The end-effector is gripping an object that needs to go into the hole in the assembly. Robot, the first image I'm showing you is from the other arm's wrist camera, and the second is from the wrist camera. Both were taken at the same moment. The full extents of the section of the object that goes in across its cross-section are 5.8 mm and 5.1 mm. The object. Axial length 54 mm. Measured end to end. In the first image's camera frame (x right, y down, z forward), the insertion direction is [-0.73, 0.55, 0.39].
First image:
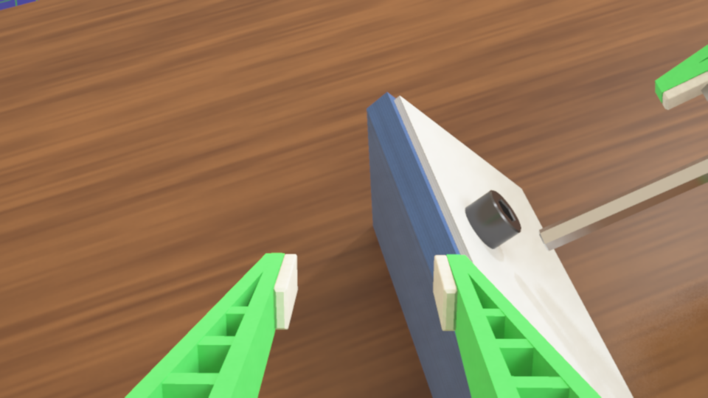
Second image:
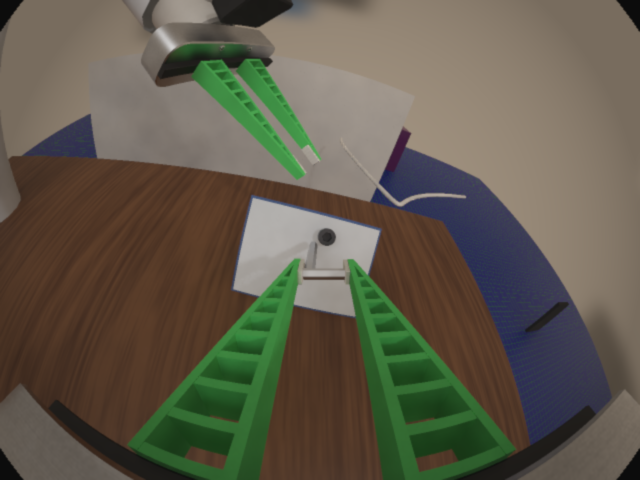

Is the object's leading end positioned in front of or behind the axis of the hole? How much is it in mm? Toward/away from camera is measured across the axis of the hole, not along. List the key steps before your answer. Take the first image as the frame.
Tip at [542, 240], hole at [506, 210]
Gap along the axis ≈ 2.5 mm
Pushed straight in, it lands at [534, 246]
Its miss has a component of 2.1 px away from the viewer
Scale that way ≈ 0.94 px/mm
Offset = 2.1 / 0.94 = 2.2 mm
Final answer: behind, 2.2 mm
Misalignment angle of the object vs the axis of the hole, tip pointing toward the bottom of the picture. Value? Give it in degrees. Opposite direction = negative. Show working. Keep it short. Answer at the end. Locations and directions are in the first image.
Tip at [542, 240]
30 mm back along its center line: [662, 188]
If it were straight, that would be at [652, 171]
The difference has a component of 20.3 px toward the bottom of the picture
At about 4.42 px/mm, that's 20.3 / 4.42 = 4.6 mm
Its rear end leans asin(4.6 / 30) = 9° that way, so its tip points toward the top of the picture
Final answer: -9
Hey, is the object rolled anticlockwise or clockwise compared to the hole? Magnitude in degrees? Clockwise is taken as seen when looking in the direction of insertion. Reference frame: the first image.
anticlockwise, 15°
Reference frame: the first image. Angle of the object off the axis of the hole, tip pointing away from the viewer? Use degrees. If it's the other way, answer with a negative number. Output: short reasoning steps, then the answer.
If it were straight, the object would be seen about 78° from end-on
It's seen about 87° from end-on
Its rear end leans 87 - 78 = 9° away from the viewer, so its tip points toward the viewer
Final answer: -9
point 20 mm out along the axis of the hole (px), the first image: [576, 163]
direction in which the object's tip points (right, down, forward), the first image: [-0.86, 0.43, 0.27]
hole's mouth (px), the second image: [327, 237]
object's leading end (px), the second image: [313, 244]
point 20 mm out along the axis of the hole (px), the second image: [331, 239]
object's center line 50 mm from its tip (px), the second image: [309, 273]
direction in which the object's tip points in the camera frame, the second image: [0.02, -0.27, 0.96]
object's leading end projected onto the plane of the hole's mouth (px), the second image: [313, 244]
